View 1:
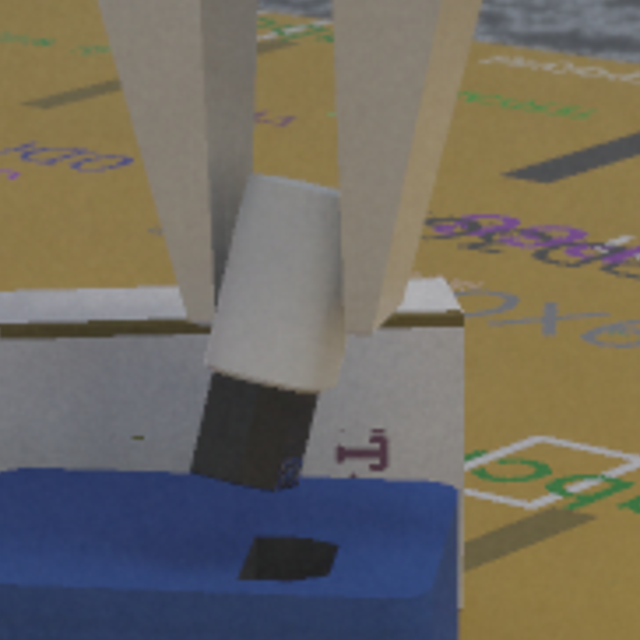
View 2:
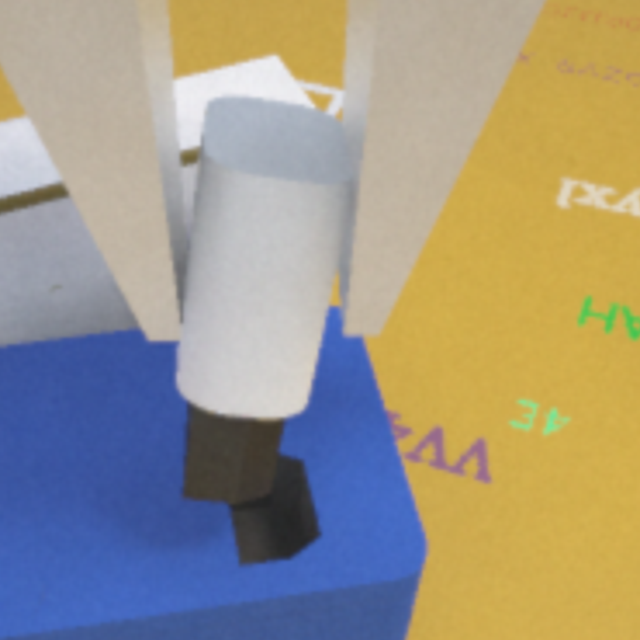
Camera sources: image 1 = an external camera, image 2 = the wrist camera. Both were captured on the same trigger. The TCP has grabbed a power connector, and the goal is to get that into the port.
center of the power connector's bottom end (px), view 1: (246,479)
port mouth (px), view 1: (290,558)
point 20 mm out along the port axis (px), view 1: (289,401)
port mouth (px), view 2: (271,503)
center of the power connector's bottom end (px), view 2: (226,459)
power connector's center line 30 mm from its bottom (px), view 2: (266,207)
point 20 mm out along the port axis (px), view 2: (270,392)
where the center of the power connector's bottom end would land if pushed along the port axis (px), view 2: (230,509)
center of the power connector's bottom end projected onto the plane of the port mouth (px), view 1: (246,557)

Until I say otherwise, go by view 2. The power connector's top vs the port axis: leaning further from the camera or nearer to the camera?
further

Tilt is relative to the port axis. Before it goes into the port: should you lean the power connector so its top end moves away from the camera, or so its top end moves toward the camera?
toward

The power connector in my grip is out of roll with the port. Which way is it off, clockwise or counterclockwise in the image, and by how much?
Clockwise, by 9°.

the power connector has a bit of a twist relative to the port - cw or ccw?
cw

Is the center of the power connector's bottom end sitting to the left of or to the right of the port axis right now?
left

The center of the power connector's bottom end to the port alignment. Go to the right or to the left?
right

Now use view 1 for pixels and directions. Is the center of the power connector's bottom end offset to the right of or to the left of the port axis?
left

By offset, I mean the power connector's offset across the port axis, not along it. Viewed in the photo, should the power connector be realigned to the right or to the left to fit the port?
Right

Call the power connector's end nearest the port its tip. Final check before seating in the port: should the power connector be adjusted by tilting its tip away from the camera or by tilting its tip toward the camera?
It should be adjusted by tilting its tip 11° away from the camera.

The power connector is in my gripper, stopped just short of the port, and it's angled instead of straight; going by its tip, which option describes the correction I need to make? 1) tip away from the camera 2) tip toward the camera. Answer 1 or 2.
1
